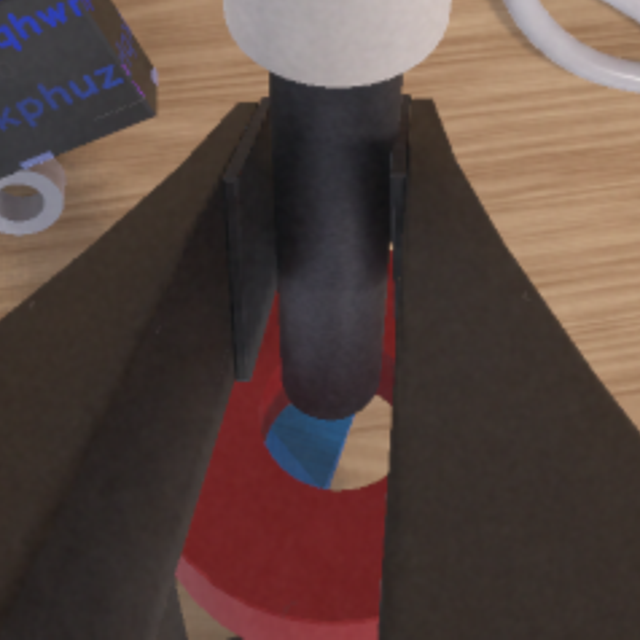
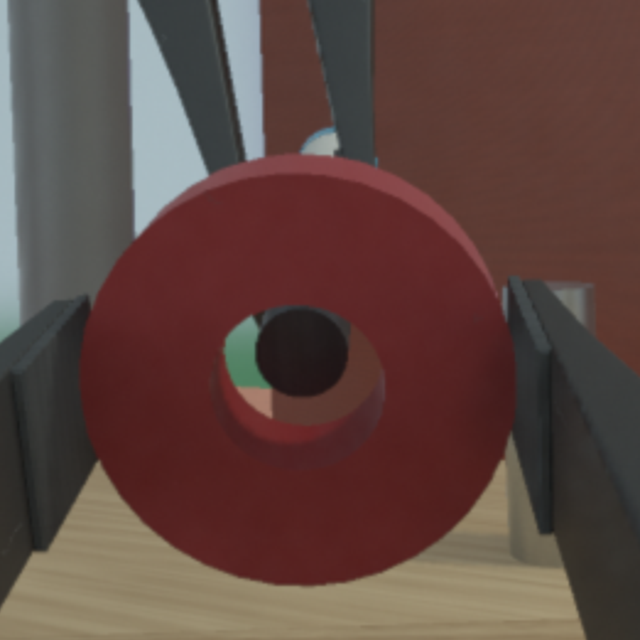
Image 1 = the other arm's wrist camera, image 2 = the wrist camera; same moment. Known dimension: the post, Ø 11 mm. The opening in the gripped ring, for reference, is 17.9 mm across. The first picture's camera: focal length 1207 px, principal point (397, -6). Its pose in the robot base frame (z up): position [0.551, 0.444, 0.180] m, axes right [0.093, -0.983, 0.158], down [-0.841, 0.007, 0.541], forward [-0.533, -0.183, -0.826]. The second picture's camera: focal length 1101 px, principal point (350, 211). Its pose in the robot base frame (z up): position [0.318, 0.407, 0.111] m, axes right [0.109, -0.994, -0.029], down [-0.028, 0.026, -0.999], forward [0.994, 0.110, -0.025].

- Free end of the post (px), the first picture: (331, 373)
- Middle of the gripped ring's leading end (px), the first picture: (339, 411)
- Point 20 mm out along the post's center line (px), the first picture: (329, 454)
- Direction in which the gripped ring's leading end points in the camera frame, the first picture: [0.05, -0.71, -0.70]
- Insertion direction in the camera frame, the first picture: [0.05, -0.71, -0.70]
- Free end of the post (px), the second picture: (301, 353)
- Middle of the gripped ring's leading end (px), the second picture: (304, 350)
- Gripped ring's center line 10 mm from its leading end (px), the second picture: (298, 384)
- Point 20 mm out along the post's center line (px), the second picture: (287, 424)
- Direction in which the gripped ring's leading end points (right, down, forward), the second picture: [0.02, -0.22, 0.97]
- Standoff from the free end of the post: 4.8 mm
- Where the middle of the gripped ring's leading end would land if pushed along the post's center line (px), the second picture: (307, 336)
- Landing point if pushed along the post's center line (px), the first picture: (340, 390)

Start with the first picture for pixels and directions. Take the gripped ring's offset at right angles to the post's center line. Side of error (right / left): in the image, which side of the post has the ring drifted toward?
Right

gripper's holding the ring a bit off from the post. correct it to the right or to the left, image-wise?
to the left

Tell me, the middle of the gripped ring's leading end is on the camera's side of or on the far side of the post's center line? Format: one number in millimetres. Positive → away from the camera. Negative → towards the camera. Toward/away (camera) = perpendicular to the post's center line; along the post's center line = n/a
-2.0

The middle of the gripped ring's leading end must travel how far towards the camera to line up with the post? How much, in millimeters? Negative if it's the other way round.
-2.0
